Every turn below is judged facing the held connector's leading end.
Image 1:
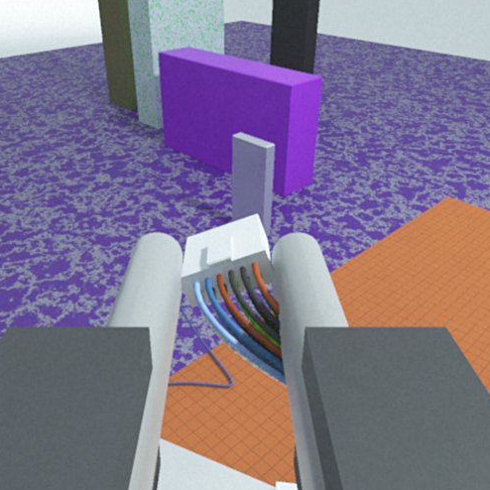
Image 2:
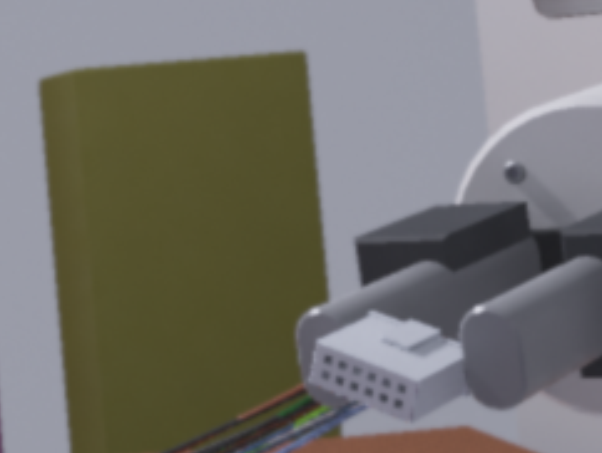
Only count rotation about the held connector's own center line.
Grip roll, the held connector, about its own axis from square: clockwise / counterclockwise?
clockwise
